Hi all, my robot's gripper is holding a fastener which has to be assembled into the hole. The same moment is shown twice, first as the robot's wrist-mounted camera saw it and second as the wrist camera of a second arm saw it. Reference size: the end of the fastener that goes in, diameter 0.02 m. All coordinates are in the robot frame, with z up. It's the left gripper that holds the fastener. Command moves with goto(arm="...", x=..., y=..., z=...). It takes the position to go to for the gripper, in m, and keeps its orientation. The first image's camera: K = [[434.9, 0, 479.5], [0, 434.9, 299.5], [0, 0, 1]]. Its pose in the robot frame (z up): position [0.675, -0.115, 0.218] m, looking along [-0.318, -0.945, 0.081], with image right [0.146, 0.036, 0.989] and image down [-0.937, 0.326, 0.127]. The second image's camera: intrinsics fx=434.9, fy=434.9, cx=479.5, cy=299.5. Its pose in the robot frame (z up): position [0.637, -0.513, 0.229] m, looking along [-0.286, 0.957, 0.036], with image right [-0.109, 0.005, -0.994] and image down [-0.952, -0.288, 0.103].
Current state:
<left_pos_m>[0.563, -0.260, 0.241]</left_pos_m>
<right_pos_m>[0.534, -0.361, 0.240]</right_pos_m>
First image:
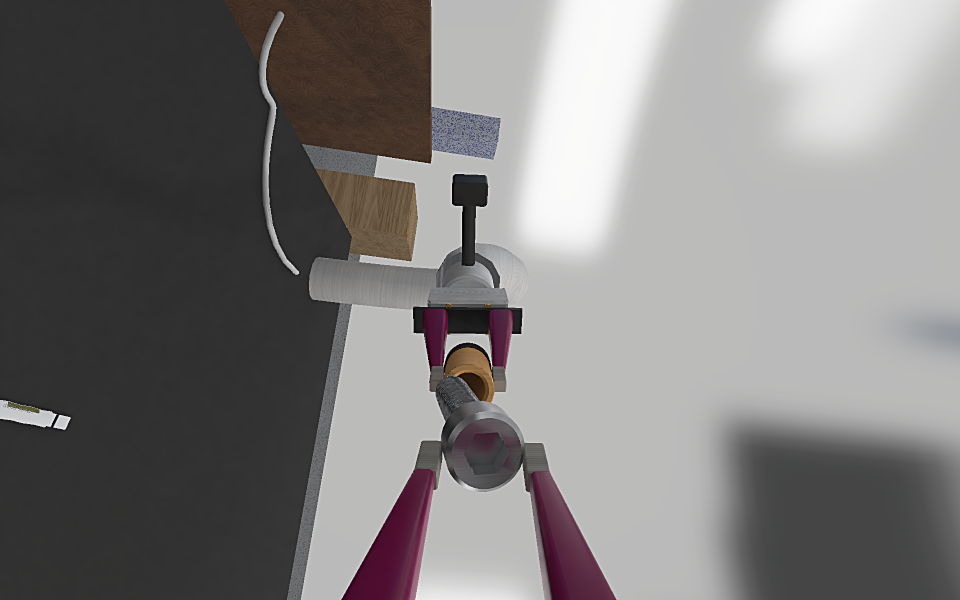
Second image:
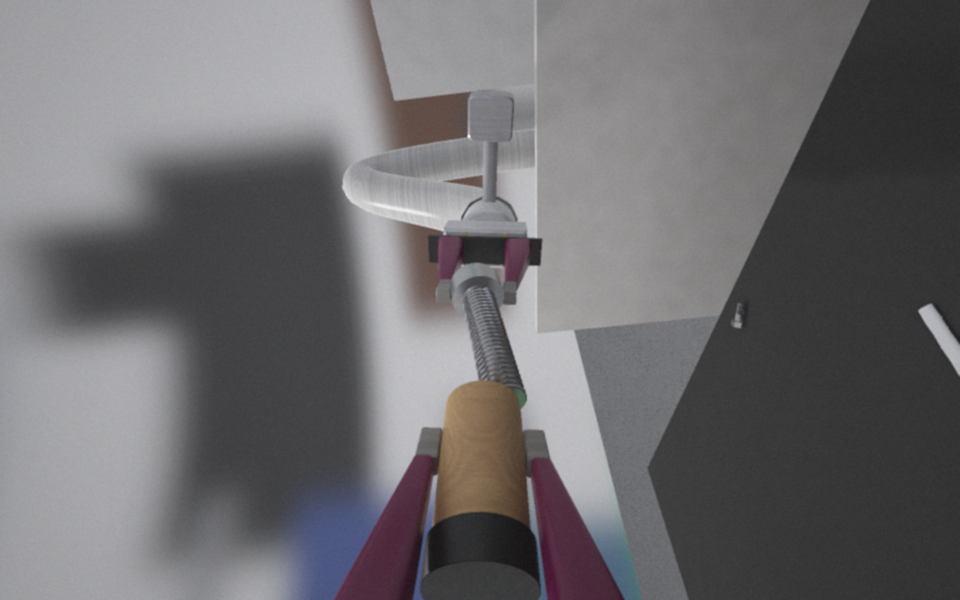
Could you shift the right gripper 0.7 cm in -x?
goto(arm="right", x=0.527, y=-0.361, z=0.240)
